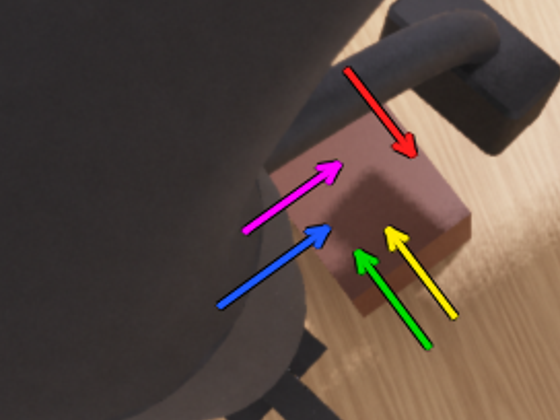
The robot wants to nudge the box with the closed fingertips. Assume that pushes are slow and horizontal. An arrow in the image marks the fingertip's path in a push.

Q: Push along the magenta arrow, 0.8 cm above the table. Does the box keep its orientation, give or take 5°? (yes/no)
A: no
